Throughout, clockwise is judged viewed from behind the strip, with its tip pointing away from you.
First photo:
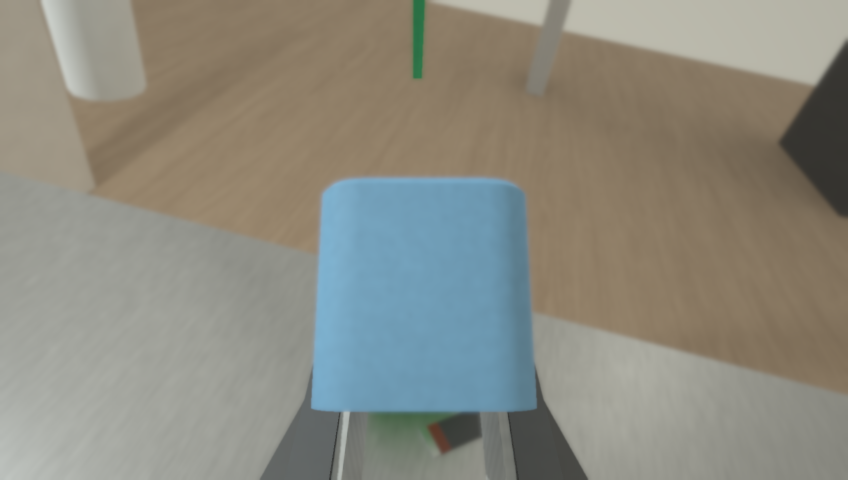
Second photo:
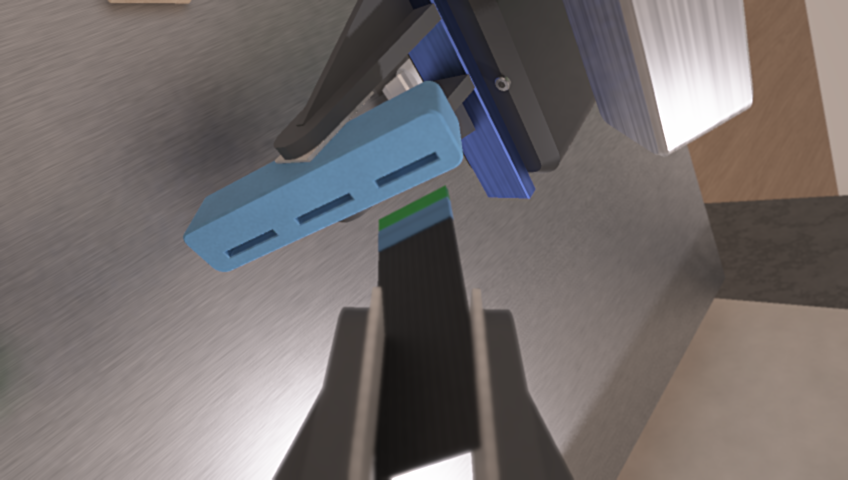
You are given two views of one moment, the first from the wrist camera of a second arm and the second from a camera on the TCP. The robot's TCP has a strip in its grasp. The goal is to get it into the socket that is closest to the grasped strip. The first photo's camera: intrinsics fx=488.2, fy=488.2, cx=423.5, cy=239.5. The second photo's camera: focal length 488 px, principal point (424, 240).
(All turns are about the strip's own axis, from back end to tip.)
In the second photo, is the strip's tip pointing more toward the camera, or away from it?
Away

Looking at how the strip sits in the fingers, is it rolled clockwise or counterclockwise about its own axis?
Counterclockwise

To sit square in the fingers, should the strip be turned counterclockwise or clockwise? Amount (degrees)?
Clockwise, 30.3°
